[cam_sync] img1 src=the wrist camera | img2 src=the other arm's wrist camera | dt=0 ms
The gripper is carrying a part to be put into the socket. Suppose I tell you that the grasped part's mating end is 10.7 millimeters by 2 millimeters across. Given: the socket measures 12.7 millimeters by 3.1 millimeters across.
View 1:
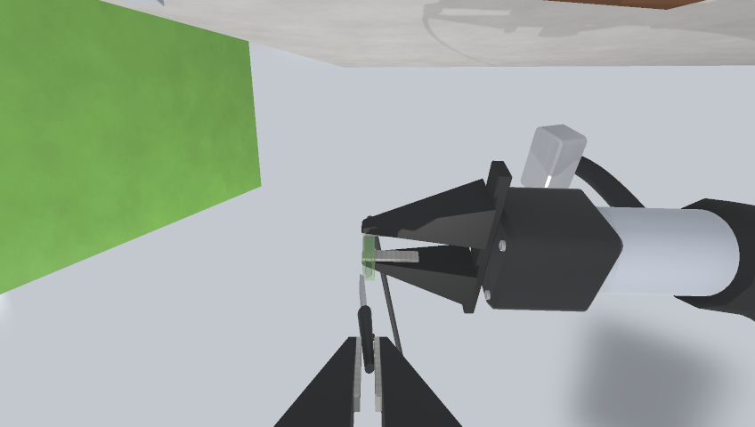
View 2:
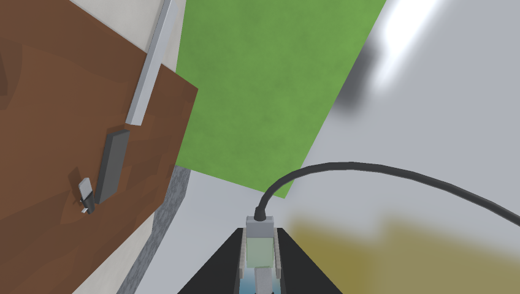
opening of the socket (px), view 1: (368, 269)
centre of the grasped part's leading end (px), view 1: (361, 280)
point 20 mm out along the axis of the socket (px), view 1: (368, 302)
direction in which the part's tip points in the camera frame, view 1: [-0.11, -0.64, 0.76]
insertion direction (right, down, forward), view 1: [-0.02, -0.60, 0.80]
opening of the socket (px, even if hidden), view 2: (259, 264)
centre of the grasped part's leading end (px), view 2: (262, 267)
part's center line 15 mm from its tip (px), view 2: (263, 288)
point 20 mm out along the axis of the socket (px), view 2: (259, 291)
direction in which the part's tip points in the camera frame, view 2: [-0.05, -0.98, -0.17]
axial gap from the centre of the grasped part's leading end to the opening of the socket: 5.3 mm
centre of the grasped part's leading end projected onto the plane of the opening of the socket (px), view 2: (262, 260)
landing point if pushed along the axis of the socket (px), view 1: (361, 272)
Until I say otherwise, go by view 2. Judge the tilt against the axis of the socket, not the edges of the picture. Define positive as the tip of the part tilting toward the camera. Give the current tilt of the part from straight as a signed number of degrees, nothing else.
-5
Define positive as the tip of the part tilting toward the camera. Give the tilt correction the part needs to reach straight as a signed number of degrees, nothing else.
5
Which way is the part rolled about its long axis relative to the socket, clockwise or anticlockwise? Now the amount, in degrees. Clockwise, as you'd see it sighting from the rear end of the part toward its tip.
clockwise, 2 degrees
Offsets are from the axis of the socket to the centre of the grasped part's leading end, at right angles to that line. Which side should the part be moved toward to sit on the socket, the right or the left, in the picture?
left
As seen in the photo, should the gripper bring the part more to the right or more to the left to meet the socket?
It should bring it more to the left.
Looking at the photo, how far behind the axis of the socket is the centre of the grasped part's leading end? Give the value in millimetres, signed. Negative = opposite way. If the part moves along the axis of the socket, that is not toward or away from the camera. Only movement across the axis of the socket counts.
+3.6
